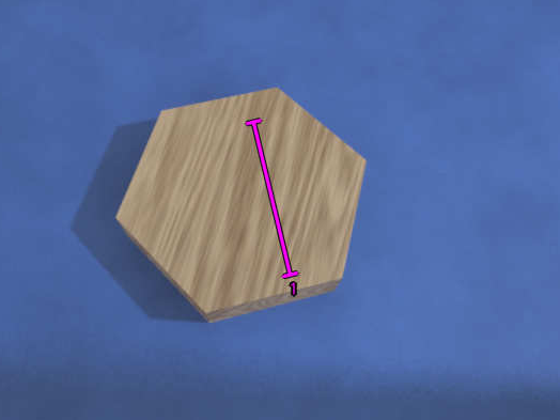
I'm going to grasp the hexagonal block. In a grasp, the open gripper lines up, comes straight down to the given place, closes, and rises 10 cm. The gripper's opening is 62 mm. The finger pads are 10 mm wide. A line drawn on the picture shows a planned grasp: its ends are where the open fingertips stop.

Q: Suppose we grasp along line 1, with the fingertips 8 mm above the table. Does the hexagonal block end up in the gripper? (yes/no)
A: no
